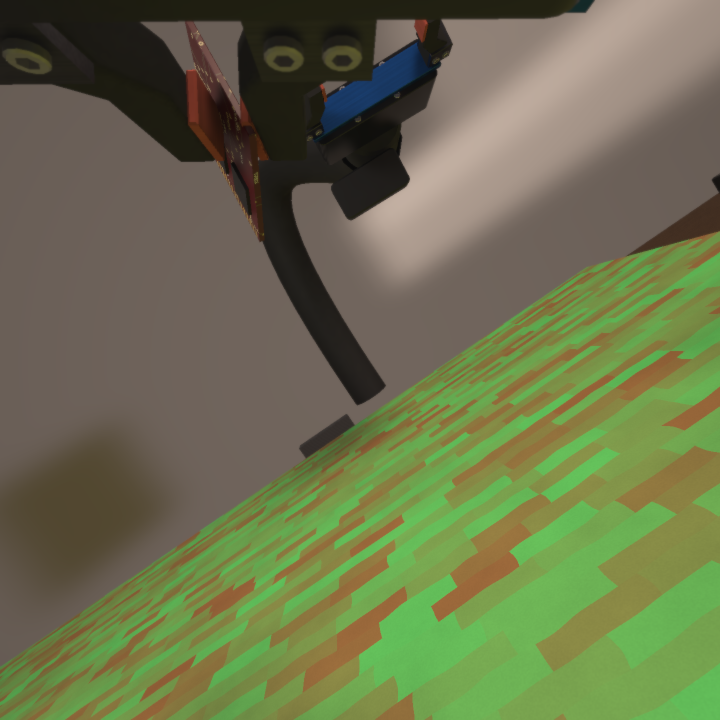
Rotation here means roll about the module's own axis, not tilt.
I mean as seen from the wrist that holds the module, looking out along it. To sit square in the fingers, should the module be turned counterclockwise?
no
